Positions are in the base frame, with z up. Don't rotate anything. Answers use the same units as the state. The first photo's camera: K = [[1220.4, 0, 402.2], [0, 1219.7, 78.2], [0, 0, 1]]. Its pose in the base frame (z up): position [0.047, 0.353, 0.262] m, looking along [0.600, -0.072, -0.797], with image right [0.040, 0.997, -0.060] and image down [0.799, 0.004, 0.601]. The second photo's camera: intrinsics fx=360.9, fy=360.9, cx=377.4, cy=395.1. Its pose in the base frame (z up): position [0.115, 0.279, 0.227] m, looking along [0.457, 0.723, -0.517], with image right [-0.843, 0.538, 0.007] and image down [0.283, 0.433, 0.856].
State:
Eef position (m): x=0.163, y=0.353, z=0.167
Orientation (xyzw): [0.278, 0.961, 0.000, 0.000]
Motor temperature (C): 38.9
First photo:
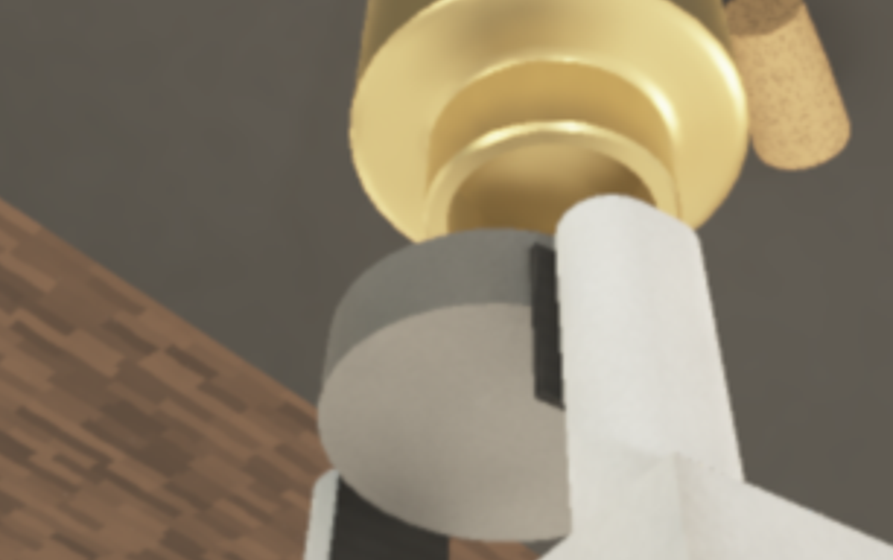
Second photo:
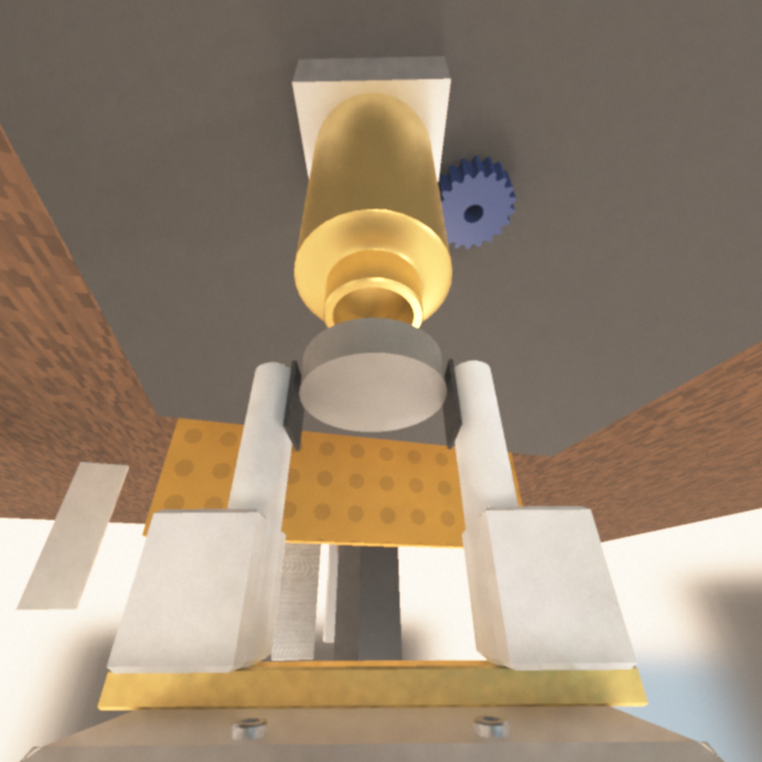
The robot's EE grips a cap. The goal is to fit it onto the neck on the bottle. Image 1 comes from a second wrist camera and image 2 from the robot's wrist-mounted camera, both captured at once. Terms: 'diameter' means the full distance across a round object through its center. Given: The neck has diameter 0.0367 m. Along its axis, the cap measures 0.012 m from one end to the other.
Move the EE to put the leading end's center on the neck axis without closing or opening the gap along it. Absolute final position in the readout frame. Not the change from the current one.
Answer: x=0.168, y=0.360, z=0.167
